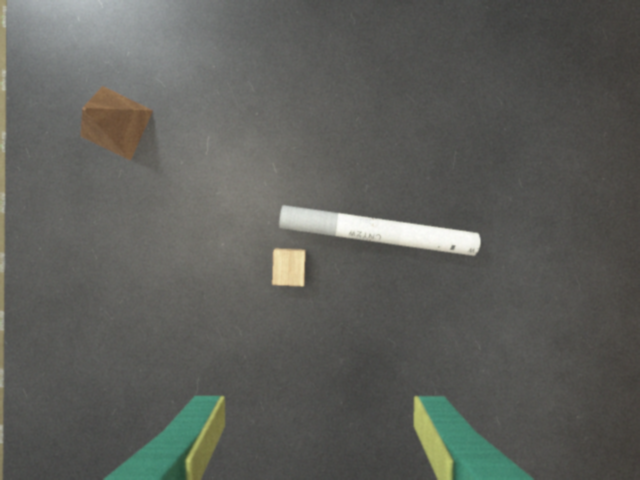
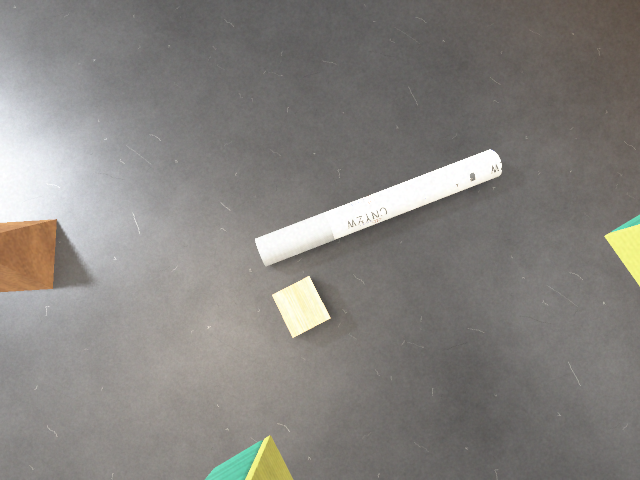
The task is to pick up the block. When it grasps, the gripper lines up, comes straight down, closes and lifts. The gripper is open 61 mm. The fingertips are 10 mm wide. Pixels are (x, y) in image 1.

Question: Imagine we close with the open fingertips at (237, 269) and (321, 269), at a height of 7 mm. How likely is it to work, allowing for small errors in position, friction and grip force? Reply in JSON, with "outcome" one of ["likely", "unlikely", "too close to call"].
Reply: {"outcome": "likely"}
